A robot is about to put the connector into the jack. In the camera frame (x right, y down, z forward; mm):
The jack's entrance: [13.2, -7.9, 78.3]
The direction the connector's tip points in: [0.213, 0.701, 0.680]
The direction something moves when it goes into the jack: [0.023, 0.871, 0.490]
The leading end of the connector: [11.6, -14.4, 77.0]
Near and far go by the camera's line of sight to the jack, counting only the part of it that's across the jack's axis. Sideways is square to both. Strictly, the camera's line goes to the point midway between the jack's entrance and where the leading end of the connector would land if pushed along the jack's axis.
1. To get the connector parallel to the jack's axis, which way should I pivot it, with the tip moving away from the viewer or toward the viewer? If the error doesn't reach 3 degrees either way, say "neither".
Toward
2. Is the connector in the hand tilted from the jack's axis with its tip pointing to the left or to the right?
Right
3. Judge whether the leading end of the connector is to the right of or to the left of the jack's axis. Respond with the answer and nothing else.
Left
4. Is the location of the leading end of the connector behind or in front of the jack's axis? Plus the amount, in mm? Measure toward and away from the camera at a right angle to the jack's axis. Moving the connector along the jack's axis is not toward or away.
1.9 mm behind
